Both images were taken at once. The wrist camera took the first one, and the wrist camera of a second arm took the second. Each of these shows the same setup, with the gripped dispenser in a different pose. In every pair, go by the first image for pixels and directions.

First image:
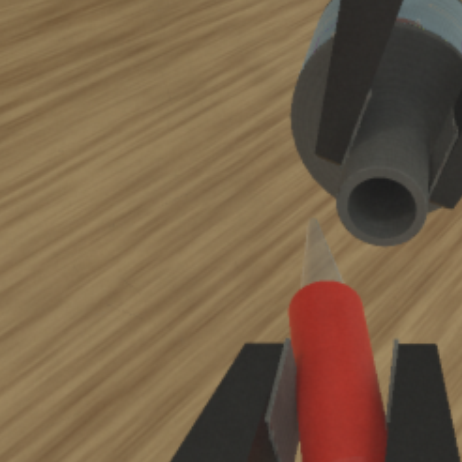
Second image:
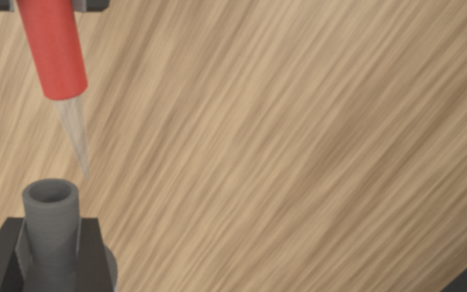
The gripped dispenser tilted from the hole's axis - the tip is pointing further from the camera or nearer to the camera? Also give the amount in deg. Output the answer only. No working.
further, 4°
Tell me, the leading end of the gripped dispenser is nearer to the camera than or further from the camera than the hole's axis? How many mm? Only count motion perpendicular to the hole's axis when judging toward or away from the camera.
further, 7 mm
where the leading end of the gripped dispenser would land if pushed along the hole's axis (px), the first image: x=313, y=221

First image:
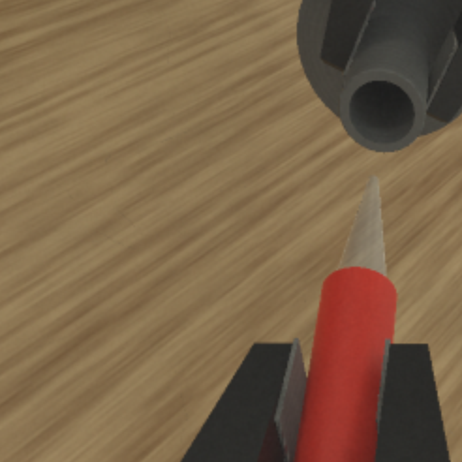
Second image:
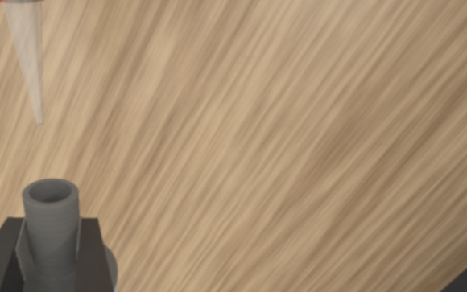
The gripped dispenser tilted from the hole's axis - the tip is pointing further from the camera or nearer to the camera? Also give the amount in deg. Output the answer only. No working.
nearer, 9°
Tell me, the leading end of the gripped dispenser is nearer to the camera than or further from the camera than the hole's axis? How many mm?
further, 4 mm
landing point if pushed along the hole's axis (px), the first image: x=381, y=129

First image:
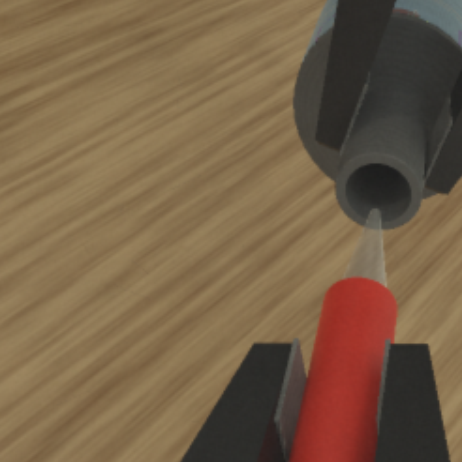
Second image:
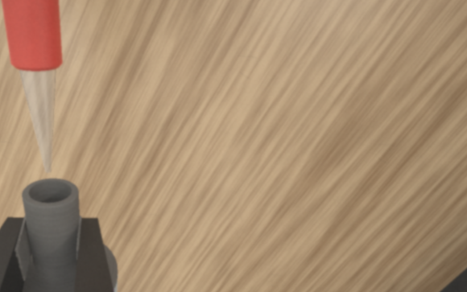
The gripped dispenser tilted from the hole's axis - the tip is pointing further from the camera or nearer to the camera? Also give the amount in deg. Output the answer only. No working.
0°
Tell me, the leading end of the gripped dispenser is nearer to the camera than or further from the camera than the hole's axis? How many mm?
0 mm
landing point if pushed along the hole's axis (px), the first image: x=378, y=193

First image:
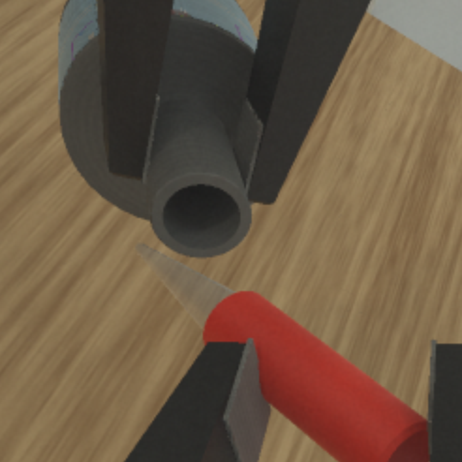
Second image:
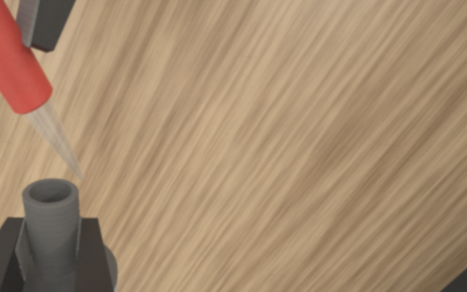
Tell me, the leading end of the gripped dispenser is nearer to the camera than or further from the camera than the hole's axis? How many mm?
further, 5 mm
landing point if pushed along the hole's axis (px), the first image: x=139, y=245
